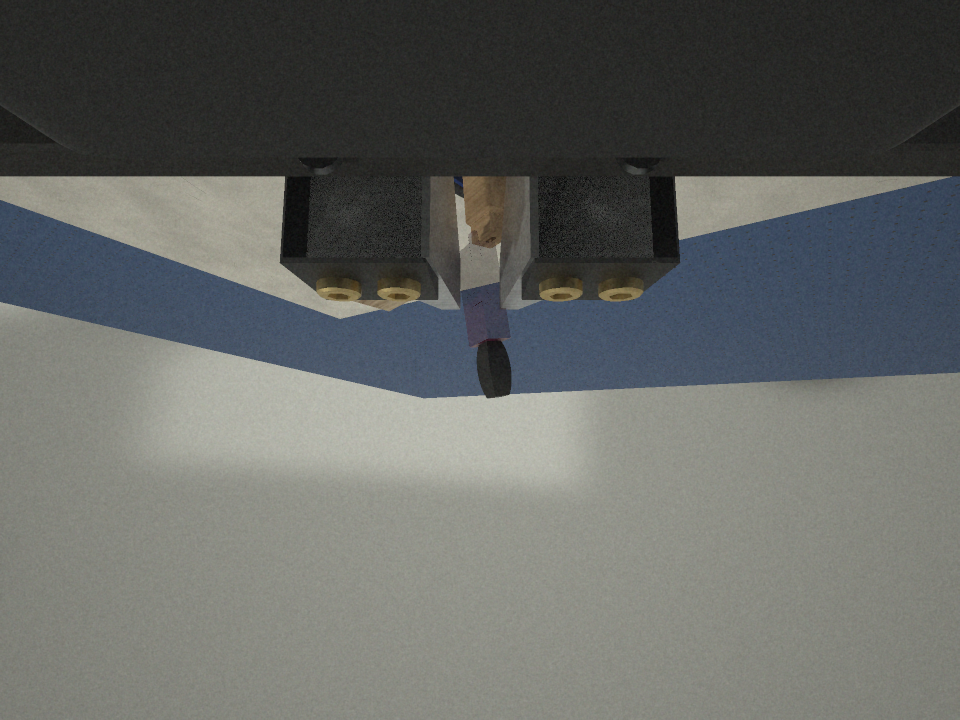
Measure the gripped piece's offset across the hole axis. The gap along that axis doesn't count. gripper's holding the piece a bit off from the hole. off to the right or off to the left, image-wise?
to the left
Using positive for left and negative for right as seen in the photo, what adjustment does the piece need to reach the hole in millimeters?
-5.5 mm
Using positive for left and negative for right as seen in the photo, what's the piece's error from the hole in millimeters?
+5.5 mm
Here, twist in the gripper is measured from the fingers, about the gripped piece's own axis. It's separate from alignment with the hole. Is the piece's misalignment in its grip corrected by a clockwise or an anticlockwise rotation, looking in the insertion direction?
Anticlockwise
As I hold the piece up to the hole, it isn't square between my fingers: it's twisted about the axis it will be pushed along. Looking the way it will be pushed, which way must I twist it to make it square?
Counterclockwise
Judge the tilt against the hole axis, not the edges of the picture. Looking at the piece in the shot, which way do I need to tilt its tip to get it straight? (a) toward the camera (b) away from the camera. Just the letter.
b
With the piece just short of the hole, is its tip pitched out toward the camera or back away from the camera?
Out toward the camera
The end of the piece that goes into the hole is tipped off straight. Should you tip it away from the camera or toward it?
away
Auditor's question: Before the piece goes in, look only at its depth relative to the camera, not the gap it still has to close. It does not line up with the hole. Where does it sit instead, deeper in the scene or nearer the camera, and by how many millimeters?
Nearer the camera, 7.4 mm
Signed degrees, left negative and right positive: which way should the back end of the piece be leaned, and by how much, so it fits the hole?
-4°
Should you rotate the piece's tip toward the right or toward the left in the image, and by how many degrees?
Toward the right, 4°
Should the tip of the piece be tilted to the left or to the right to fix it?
The tip should be tilted to the right.
